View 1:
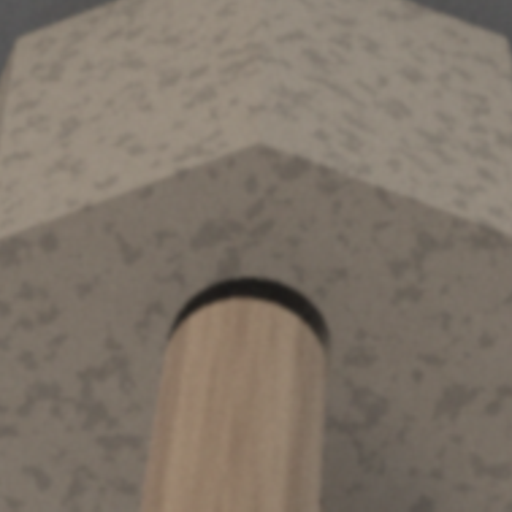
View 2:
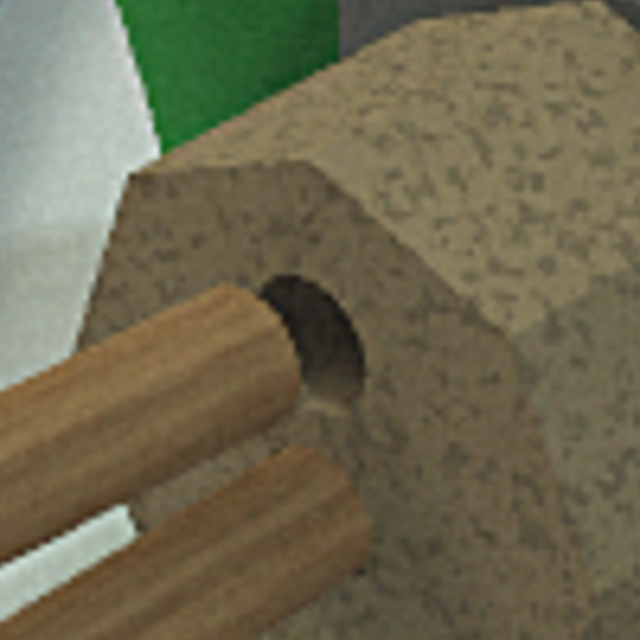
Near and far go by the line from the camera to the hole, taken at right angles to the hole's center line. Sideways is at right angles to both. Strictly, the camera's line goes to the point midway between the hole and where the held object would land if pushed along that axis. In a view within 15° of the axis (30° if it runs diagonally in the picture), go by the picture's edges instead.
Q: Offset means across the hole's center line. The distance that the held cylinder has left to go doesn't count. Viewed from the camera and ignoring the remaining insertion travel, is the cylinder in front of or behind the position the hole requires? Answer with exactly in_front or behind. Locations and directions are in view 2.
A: in_front
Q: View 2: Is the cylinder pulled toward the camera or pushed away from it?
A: pulled
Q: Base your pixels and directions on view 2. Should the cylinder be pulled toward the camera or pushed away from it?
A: pushed
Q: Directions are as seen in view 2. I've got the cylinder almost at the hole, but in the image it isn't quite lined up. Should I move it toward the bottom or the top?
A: bottom
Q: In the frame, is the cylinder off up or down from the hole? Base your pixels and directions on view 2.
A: up
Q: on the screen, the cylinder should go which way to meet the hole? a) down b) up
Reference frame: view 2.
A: a
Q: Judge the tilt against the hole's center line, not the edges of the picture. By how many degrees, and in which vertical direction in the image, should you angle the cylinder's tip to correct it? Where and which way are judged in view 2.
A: 3° up
